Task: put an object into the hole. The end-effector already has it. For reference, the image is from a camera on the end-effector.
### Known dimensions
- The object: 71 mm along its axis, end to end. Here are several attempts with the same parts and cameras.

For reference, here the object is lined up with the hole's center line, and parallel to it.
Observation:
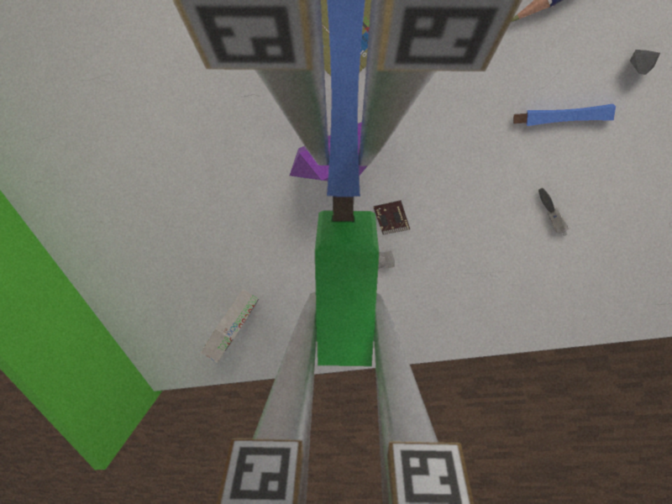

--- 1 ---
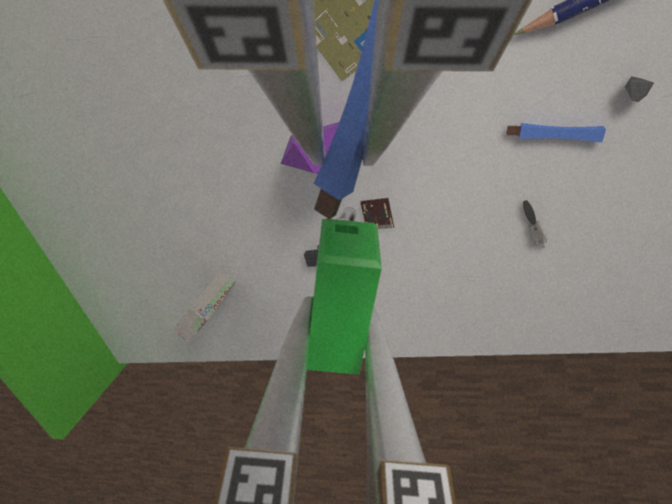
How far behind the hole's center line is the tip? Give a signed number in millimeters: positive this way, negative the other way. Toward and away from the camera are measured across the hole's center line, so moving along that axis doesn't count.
3.1
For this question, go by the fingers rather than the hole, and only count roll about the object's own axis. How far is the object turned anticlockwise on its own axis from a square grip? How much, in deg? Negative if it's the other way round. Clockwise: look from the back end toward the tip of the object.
-32
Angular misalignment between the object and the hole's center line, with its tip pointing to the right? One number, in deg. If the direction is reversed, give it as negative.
-11
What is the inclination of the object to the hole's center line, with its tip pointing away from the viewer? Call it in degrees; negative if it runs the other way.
3
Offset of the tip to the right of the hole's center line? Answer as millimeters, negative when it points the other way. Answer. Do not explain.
-7.9

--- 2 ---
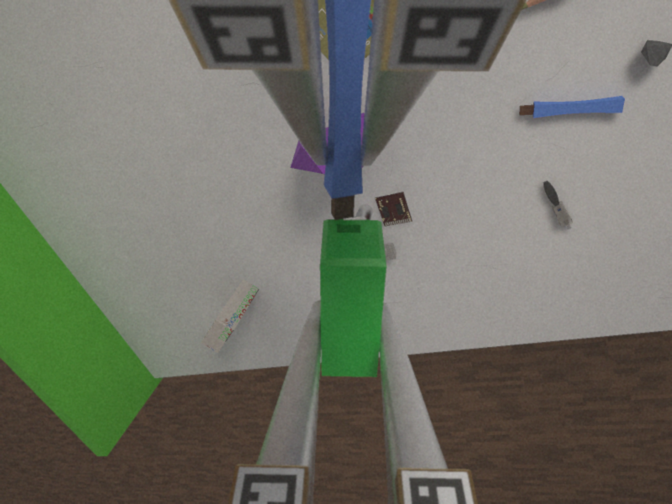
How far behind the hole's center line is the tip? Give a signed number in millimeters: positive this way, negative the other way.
7.4
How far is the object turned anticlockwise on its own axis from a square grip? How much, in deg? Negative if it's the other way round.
19
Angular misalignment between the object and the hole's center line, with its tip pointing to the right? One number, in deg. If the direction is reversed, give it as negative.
0
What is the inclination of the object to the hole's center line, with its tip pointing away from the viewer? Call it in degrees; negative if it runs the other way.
2
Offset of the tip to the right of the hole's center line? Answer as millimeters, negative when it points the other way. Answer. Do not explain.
-2.2
